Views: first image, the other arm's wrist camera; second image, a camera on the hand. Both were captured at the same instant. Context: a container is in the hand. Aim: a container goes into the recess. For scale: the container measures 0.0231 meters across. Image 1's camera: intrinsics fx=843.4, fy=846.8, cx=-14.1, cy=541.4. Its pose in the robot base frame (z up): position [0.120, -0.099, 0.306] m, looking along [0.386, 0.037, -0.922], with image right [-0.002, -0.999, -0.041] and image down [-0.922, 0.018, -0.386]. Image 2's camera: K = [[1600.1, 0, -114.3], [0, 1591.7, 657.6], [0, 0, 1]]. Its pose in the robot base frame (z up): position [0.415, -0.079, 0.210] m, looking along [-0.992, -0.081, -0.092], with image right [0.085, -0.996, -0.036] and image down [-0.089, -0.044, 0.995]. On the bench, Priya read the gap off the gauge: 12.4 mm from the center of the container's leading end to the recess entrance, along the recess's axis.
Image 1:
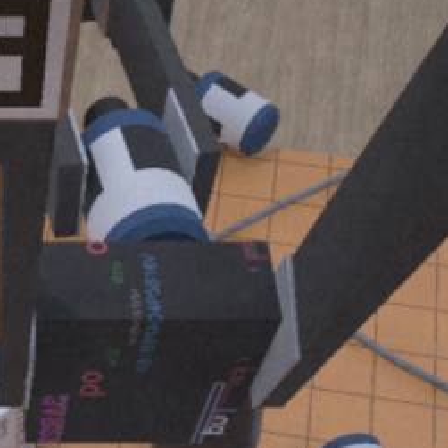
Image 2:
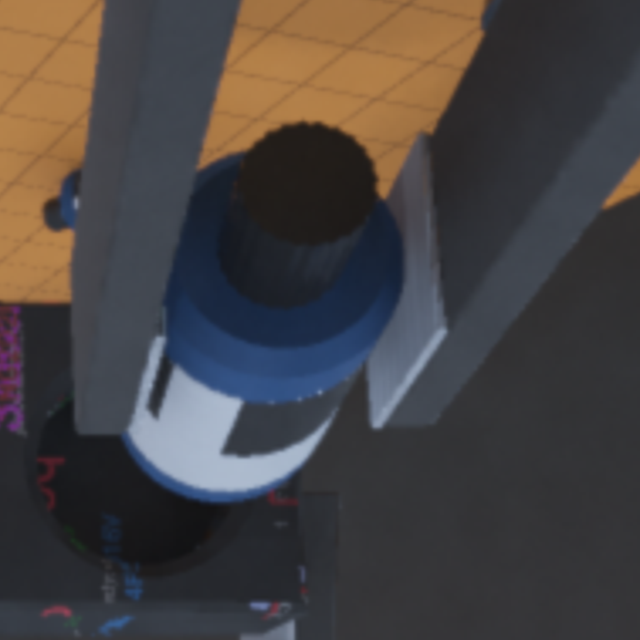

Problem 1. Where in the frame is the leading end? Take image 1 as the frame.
(158, 269)

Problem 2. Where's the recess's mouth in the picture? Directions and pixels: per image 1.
(138, 307)

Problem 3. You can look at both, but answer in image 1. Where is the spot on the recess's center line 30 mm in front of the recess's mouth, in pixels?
(127, 198)

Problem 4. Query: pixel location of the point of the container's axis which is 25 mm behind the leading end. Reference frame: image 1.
(131, 191)

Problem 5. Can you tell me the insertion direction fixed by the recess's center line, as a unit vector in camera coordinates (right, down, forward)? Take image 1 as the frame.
[0.00, 0.90, -0.43]

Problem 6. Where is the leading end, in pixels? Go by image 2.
(216, 411)

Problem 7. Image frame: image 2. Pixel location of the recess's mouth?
(142, 460)

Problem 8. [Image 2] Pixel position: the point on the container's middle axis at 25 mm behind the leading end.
(253, 318)

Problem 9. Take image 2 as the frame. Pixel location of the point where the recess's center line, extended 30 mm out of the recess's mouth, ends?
(214, 383)

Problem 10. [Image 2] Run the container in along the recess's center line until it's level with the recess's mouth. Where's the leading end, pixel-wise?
(186, 441)

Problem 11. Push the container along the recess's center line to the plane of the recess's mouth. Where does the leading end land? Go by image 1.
(163, 316)

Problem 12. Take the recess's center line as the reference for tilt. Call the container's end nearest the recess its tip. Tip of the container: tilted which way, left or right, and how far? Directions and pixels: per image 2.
8° to the right

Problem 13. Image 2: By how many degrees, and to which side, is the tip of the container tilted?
8° to the right

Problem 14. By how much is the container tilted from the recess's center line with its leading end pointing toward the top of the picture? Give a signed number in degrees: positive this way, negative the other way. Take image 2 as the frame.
-4

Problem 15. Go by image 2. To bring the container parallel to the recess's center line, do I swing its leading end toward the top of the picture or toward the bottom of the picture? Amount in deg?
4° up

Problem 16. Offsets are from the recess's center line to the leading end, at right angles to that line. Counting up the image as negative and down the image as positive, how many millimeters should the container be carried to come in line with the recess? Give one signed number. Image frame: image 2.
+2.6 mm

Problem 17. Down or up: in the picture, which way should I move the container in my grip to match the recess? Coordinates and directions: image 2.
down
